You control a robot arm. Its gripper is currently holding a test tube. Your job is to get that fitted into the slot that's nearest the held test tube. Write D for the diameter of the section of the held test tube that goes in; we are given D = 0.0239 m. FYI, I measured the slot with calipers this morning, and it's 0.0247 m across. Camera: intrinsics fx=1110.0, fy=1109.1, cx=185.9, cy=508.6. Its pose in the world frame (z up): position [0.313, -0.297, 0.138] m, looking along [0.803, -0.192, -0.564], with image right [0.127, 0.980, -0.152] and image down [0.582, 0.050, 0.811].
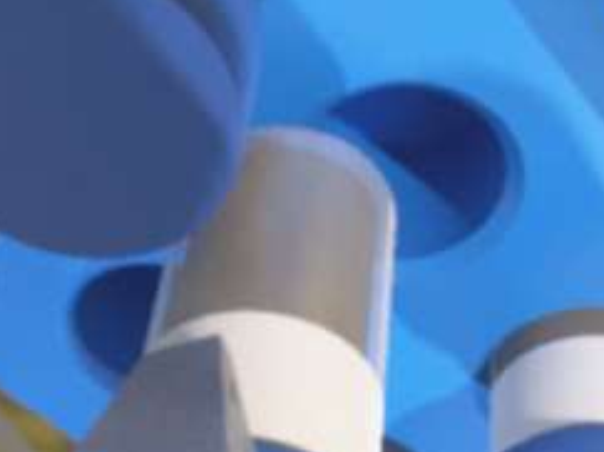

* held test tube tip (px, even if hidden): [287, 212]
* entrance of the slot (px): [396, 191]
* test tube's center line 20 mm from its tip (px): [267, 342]
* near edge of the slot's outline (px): [410, 97]
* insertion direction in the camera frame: [0.15, -0.81, 0.56]
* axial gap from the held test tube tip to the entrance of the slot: 7.2 mm
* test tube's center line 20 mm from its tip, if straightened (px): [267, 342]
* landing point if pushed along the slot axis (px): [293, 171]
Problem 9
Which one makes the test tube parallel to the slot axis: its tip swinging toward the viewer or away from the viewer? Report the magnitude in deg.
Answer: 0°
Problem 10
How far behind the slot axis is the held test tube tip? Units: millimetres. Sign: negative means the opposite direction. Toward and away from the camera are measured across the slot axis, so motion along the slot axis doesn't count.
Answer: -1.7
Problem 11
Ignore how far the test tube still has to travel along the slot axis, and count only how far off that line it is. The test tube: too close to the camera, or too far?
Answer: Too close
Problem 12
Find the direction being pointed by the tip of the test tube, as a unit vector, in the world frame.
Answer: [0.00, 0.00, -1.00]
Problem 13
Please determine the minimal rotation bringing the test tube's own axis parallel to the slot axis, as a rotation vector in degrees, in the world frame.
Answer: [0, 0, 0]
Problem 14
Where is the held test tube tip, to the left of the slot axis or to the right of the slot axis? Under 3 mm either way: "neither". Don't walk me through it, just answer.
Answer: left
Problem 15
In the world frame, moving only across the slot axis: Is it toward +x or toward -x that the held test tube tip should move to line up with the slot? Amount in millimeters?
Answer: 2.9 mm +x
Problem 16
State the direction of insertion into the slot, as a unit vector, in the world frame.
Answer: [0.00, 0.00, -1.00]
